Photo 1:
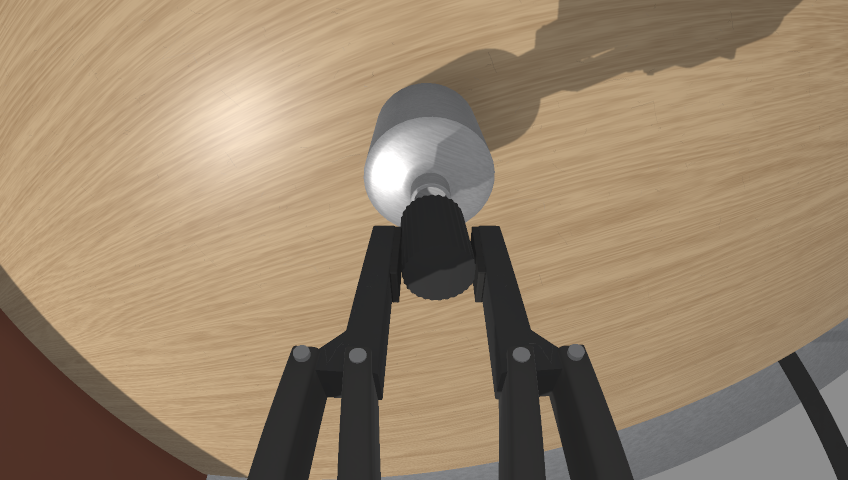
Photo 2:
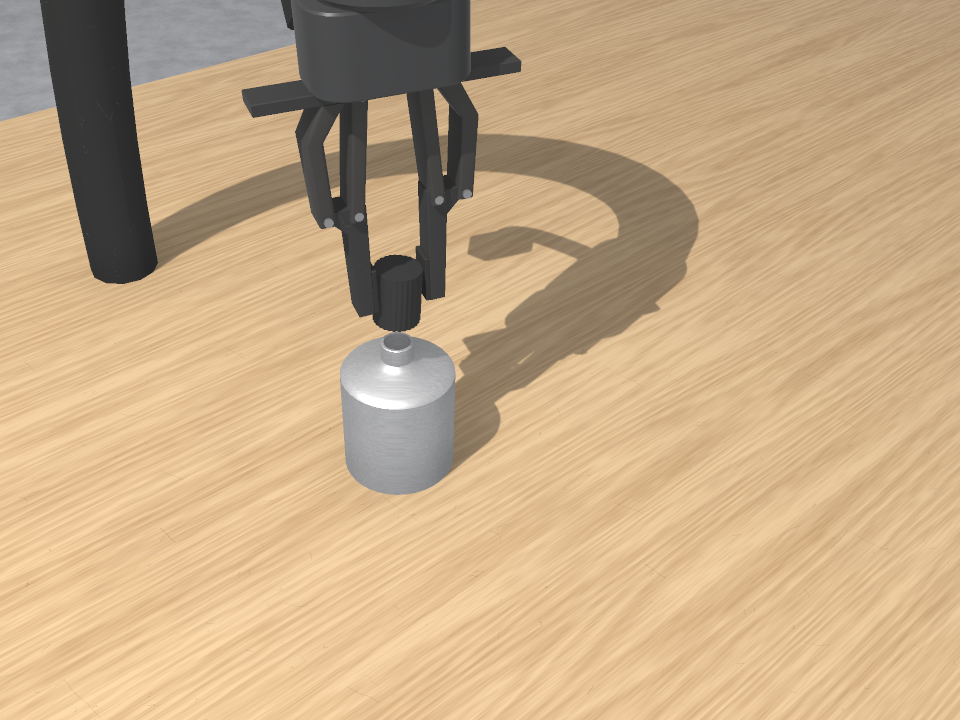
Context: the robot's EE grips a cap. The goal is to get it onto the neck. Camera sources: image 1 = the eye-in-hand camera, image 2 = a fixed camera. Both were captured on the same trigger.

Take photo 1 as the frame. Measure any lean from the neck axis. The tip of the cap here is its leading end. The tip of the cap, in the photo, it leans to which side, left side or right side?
left
